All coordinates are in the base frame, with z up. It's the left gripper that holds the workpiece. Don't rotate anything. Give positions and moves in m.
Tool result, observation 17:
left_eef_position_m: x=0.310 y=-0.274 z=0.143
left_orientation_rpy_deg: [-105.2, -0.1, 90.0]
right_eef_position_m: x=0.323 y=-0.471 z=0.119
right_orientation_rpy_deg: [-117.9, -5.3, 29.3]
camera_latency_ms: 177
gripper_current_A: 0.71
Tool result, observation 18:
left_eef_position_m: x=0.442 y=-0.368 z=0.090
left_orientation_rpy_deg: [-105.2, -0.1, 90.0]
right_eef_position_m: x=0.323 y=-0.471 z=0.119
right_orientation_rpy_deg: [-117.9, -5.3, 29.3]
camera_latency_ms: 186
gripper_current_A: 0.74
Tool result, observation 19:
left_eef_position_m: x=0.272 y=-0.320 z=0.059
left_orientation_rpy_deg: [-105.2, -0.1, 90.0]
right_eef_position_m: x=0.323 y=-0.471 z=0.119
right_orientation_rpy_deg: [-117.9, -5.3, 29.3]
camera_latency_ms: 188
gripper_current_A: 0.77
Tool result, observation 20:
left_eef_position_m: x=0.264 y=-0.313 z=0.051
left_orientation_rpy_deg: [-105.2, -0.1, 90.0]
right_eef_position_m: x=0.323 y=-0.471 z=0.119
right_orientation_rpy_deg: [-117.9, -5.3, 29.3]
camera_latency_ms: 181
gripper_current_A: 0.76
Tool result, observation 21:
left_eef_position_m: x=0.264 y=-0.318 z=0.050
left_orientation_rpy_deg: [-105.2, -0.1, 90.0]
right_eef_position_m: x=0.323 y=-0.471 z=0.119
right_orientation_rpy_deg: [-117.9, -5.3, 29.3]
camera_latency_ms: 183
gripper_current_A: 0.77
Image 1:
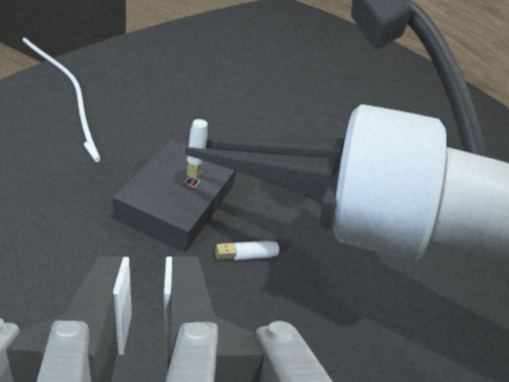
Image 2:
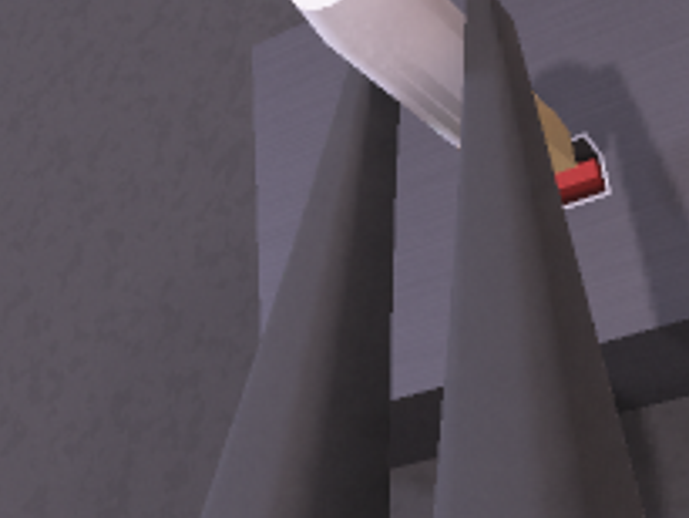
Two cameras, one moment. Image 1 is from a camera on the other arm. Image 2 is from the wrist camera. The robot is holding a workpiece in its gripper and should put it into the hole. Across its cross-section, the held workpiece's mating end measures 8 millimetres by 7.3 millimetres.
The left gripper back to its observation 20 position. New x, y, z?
x=0.264 y=-0.313 z=0.051
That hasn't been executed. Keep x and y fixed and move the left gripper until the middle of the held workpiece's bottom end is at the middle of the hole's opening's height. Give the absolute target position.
x=0.264 y=-0.318 z=0.043
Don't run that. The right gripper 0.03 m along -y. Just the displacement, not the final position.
x=0.000 y=-0.030 z=0.000
